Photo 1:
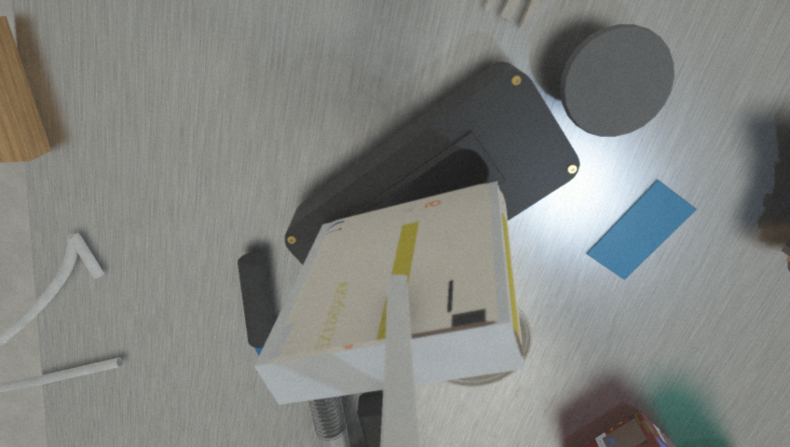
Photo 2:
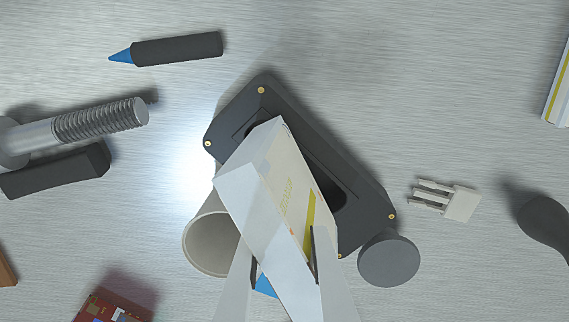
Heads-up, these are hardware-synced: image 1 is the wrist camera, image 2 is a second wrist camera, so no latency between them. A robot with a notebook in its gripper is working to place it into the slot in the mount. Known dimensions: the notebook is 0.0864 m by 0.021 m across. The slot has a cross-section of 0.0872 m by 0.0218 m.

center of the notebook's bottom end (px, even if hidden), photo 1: (413, 220)
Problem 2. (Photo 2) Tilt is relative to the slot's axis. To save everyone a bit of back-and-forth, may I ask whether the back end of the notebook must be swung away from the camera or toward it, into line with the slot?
Away
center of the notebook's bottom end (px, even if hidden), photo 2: (297, 179)
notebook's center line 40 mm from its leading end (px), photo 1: (403, 270)
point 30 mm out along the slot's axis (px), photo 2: (299, 192)
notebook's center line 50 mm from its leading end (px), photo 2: (289, 213)
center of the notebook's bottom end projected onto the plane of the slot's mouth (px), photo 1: (412, 214)
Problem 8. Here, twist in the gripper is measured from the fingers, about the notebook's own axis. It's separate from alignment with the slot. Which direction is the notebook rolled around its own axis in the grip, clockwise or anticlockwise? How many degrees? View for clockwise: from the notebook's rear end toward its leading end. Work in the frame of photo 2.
anticlockwise, 21.0°
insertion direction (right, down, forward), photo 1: [0.00, -0.42, 0.91]
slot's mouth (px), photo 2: (297, 169)
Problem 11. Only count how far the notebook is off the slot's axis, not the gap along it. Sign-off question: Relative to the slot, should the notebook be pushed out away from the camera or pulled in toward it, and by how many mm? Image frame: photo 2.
In toward the camera, 3.1 mm
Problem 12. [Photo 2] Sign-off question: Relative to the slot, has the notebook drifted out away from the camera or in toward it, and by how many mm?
Out away from the camera, 3.1 mm
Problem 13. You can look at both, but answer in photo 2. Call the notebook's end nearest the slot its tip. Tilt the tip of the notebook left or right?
Left
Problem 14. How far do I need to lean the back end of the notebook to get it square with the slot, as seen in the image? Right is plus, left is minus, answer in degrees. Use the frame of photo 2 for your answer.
6.2°
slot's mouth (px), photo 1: (406, 212)
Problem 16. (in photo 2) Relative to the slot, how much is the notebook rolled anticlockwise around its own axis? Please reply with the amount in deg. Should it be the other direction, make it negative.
-17.6
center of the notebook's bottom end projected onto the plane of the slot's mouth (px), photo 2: (296, 174)
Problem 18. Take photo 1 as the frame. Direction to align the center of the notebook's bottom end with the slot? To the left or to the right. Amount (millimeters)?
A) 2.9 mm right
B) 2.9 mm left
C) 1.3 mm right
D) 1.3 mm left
B
